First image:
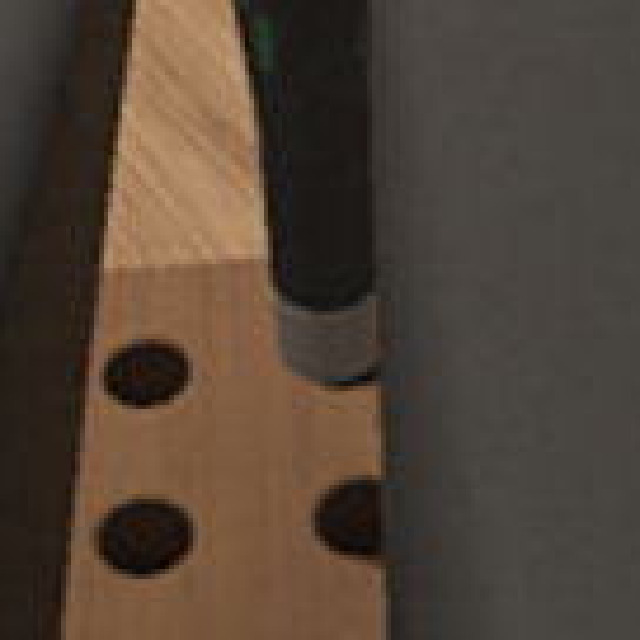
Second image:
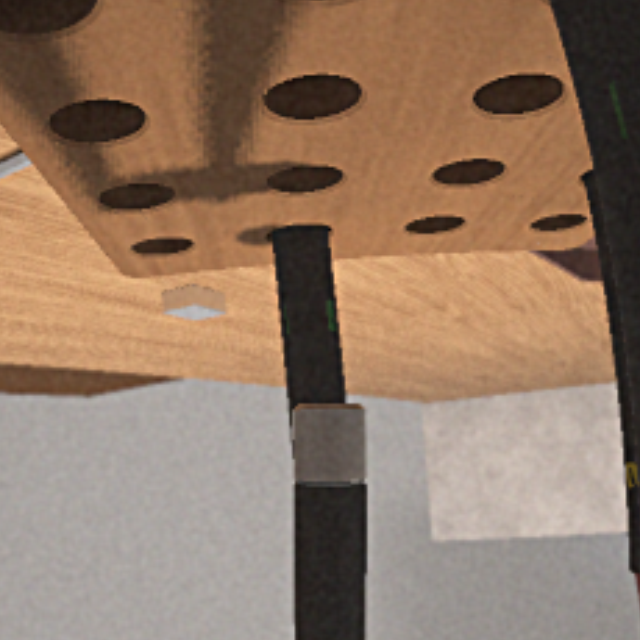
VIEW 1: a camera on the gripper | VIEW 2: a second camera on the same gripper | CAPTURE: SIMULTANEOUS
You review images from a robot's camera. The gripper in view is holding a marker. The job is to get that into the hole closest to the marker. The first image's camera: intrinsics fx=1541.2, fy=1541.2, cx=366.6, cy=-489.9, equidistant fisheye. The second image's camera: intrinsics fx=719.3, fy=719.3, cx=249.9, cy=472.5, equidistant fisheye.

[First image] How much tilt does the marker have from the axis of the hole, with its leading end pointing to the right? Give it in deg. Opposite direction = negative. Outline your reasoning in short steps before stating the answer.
Leading end at [329, 350]
50 mm back along its center line: [308, 20]
If it were straight, that would be at [271, 42]
The difference has a component of 40.6 px to the right
At about 10.16 px/mm, that's 40.6 / 10.16 = 4.0 mm
Its rear end leans asin(4.0 / 50) = 5° that way, so its leading end points to the left
Answer: -5

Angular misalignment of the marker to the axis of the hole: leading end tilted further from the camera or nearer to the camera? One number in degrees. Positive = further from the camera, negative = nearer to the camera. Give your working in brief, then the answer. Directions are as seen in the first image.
If it were straight, the marker would be seen about 38° from end-on
It's seen about 41° from end-on
Its rear end leans 41 - 38 = 3° further from the camera, so its leading end points nearer to the camera
Answer: -3
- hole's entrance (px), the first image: [363, 515]
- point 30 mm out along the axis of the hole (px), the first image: [338, 393]
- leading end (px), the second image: [329, 403]
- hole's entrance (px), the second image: [305, 182]
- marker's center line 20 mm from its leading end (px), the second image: [330, 522]
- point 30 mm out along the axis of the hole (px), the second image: [323, 346]
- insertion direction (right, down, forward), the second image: [-0.09, -1.00, 0.00]
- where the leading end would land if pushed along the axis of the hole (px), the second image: [305, 181]
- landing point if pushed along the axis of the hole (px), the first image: [363, 517]
